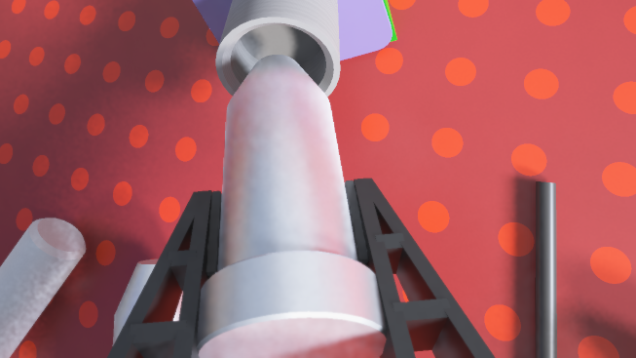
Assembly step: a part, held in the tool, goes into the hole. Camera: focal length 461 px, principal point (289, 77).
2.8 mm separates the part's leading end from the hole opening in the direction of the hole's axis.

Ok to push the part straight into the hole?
Not yet. Tilt the part's rear end 7° left, pivoting on its leading end. Move the part 1 mm away from the camera. Then slide it straight in.

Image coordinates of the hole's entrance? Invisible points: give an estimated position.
(277, 69)

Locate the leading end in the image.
(276, 73)

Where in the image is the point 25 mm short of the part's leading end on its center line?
(280, 147)

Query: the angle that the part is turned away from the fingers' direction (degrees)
0

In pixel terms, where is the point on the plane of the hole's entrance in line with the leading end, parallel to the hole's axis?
(277, 66)
